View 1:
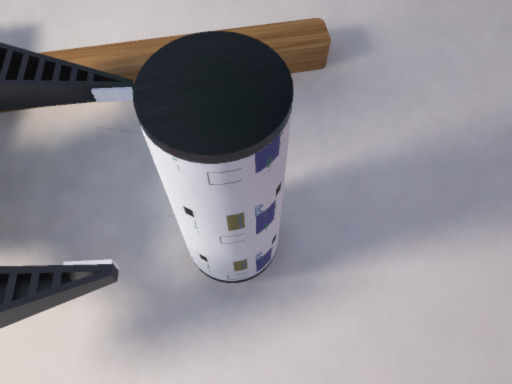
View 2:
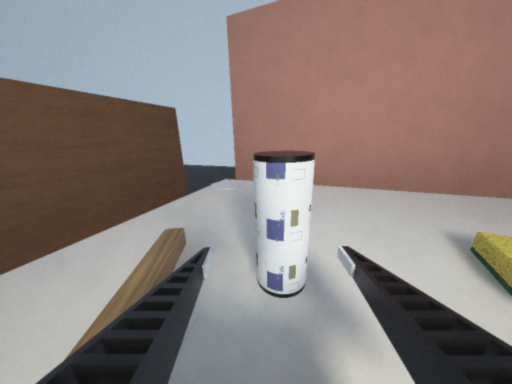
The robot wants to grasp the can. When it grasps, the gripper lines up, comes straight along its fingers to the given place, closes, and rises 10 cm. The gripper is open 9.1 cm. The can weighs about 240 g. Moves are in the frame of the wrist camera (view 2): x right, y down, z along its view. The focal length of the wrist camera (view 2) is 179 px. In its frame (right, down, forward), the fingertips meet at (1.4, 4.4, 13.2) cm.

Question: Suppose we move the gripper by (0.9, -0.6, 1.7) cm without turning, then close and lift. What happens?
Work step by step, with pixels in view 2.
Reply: Open fingertips: (229, 237) and (339, 236)
Their height above the table: 6.8 cm
Way in: clear.
Between the pads: nothing. They close 0.3 cm short of it.
Answer: The fingers miss it, and close on air.

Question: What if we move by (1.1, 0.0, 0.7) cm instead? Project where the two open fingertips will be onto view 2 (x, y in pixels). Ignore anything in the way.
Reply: (229, 249) and (347, 248)

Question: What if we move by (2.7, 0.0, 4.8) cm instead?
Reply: (251, 236) and (342, 235)
